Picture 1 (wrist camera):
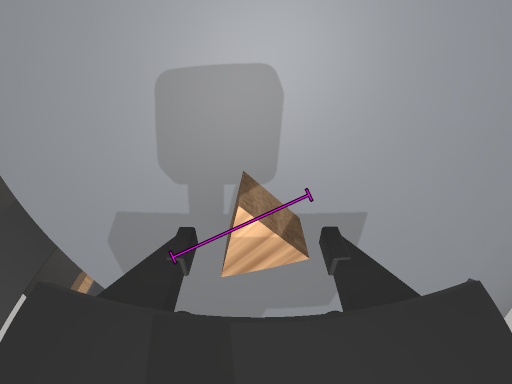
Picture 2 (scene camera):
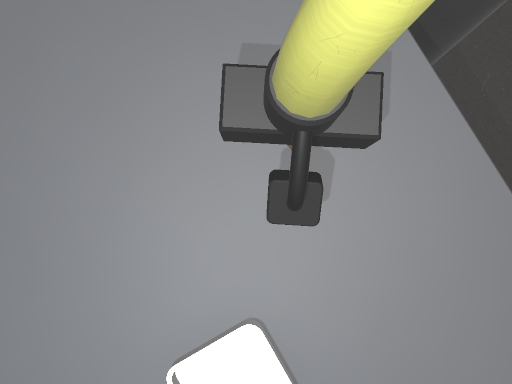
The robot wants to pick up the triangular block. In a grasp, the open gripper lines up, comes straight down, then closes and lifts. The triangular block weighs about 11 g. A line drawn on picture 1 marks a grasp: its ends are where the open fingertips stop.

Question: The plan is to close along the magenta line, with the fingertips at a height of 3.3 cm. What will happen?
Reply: The fingers miss it, and close on air.
